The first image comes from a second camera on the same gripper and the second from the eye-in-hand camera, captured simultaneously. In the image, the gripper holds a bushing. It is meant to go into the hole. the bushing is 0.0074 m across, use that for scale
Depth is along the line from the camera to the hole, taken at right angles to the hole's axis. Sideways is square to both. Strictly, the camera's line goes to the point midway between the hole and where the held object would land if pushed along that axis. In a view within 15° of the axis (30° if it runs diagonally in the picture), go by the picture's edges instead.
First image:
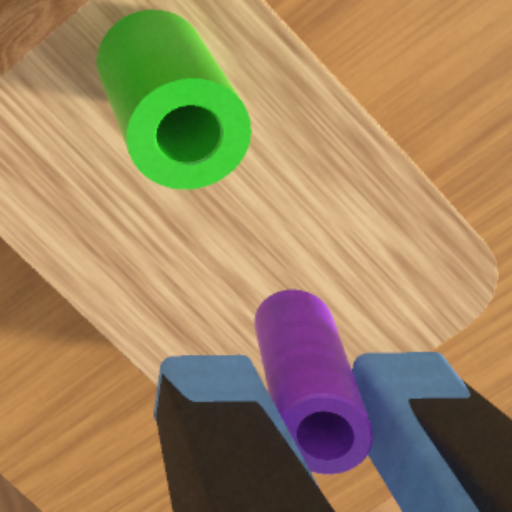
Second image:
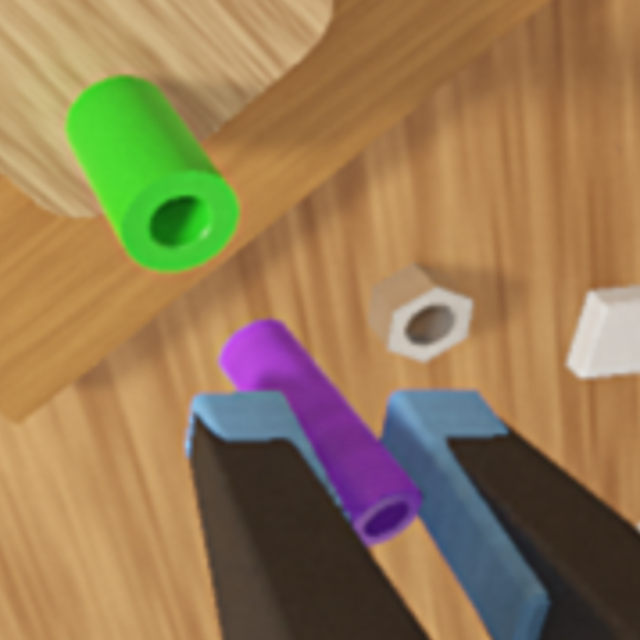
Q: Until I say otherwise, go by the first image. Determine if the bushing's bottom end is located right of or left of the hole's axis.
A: Right
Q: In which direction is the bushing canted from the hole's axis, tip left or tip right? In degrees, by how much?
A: Right, 6 degrees
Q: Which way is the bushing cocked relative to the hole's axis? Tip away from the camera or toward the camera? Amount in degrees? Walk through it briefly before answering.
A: Tip at (293, 324)
10 mm back along its center line: (308, 375)
If it were straight, that would be at (327, 388)
The difference has a component of 17.4 px toward the camera
At about 9.26 px/mm, that's 17.4 / 9.26 = 1.9 mm
Its rear end leans asin(1.9 / 10) = 11° that way, so its tip points away from the camera
Answer: Away, 11 degrees
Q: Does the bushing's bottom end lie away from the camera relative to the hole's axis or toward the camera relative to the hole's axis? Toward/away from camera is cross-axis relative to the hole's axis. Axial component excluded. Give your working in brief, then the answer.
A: The first image: tip at (293, 324), hole at (188, 135)
The second image: tip at (254, 347), hole at (180, 222)
Let g be the gap along the axis, d the offset away from the first image's camera, and s the offset to the right in the first image
s ≈ 0.7 mm
In the first image it looks 20.9 mm out along the axis: 0.47 g + 0.88 d = 20.9
In the second image it looks 13.6 mm out along the axis: 0.66 g - 0.75 d - 0.04 s = 13.6
Solving: g = 29.6 mm, d = 7.9 mm
Answer: Away
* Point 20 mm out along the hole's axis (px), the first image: (230, 216)
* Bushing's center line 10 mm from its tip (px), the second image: (316, 427)
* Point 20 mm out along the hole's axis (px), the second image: (247, 329)
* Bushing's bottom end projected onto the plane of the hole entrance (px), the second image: (150, 181)
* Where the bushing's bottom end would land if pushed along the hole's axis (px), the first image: (220, 183)
